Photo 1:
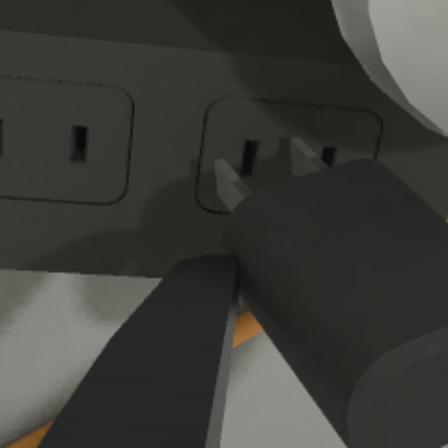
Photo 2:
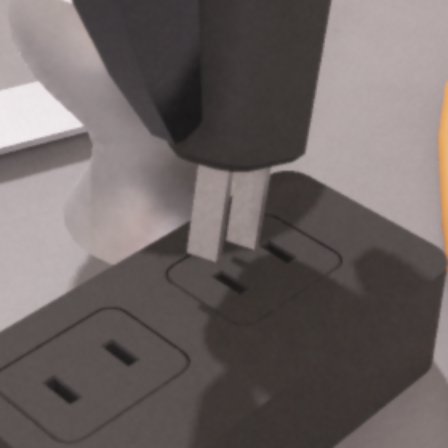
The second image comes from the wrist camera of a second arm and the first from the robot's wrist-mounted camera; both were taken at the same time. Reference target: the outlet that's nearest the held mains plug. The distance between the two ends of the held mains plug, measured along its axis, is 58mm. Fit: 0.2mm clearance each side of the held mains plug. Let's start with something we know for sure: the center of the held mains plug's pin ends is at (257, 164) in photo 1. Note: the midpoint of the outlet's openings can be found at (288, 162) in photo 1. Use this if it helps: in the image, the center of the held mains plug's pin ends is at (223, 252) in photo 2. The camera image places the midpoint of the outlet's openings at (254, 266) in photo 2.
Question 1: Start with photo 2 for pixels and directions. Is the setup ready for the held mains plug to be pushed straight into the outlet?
Not yet. Tilt the held mains plug's rear end 9° to the left and 21° nearer to the camera, pivoting on its tip. Turn it 11° clockwise, as seen from its rear end. Shift the held mains plug 6 mm to the right and 2 mm further from the camera. Then push it straight in.
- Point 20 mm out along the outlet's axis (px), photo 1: (295, 240)
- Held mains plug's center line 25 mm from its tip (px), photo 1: (330, 246)
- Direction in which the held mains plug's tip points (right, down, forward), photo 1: [-0.48, -0.40, 0.78]
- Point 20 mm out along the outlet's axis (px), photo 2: (254, 177)
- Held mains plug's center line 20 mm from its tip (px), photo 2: (238, 144)
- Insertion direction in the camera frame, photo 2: [-0.01, 0.70, 0.72]
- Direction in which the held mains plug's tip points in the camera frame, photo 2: [-0.16, 0.90, 0.42]
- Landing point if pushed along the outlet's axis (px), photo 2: (223, 273)
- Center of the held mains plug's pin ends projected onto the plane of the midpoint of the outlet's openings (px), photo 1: (256, 146)
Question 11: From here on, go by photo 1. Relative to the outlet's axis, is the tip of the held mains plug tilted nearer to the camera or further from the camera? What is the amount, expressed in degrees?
4° further
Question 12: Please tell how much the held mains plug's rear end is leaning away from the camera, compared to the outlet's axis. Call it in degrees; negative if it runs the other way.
-4
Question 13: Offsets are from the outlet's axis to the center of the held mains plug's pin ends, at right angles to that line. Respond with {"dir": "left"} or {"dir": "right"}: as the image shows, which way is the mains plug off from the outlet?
{"dir": "left"}
